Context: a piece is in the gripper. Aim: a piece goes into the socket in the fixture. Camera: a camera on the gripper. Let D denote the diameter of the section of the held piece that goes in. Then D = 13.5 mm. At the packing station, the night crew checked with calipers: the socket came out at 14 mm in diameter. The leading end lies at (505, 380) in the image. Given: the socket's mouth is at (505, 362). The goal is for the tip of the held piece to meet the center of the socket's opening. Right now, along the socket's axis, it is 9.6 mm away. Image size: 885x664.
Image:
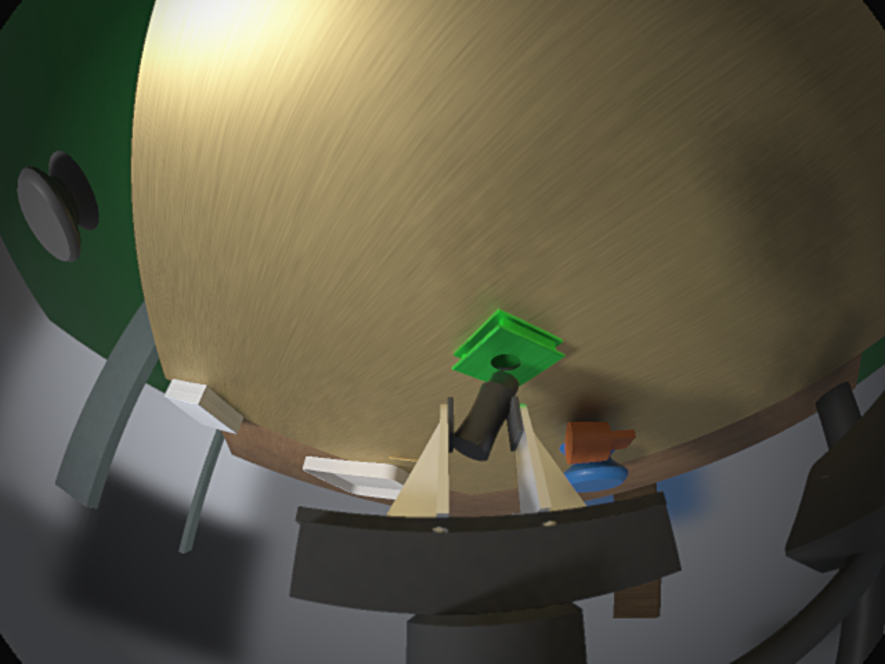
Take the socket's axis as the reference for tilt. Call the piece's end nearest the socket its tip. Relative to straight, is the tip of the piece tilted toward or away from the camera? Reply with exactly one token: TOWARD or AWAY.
AWAY
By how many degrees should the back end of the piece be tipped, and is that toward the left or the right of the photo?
22°, toward the right.
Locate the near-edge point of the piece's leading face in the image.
(506, 371)
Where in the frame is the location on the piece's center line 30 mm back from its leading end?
(476, 436)
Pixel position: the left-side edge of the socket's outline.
(490, 362)
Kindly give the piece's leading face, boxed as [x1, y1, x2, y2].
[492, 370, 519, 390]
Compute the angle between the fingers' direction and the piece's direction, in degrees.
30°
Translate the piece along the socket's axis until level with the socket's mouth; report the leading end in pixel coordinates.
(505, 362)
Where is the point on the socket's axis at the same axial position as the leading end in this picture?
(505, 380)
